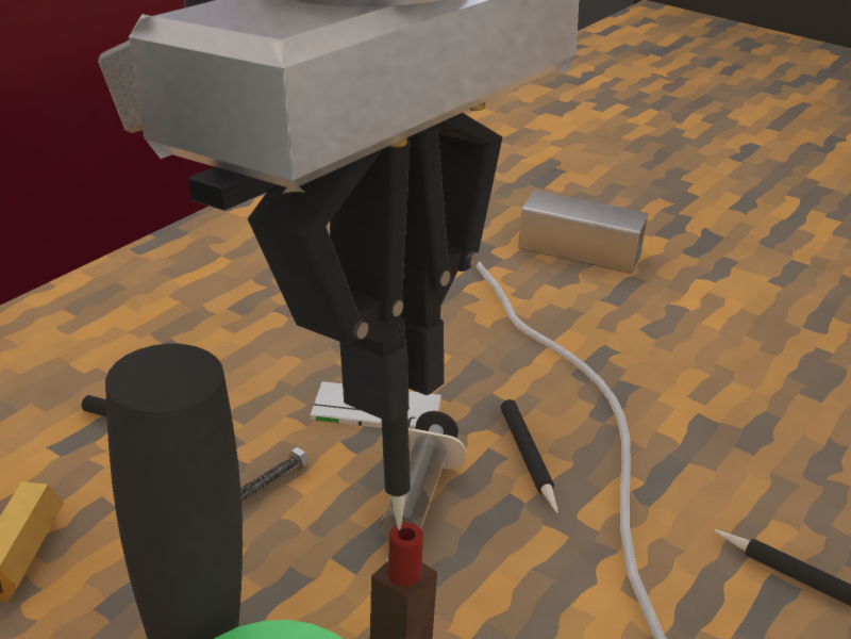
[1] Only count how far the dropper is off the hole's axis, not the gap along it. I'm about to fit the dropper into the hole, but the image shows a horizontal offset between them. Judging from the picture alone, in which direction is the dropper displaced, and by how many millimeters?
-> Left, 2 mm.
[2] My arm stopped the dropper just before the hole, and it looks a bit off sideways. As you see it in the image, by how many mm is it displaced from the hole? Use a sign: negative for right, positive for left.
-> +2 mm
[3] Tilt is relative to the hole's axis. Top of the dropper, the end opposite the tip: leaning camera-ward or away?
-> Away
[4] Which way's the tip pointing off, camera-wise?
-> Toward the camera.
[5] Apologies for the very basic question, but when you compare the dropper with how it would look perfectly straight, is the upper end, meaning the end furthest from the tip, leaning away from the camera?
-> Yes
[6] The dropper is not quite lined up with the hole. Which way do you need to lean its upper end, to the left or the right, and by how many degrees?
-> To the right, 4°
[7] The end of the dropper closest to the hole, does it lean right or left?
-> It leans right.
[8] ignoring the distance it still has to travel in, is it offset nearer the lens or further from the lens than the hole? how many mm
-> further from the lens, 2 mm
